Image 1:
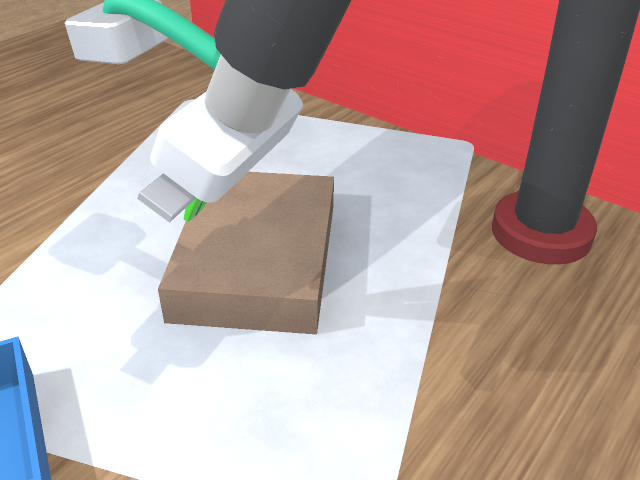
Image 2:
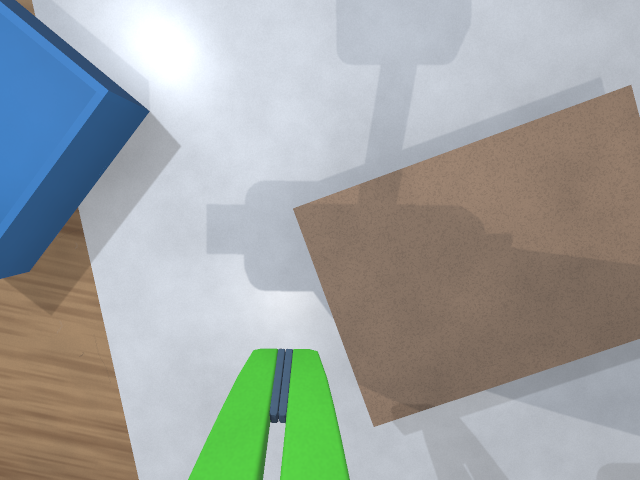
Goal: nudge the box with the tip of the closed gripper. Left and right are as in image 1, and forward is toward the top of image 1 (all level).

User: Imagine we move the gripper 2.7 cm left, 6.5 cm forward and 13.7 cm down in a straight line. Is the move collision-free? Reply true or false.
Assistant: false
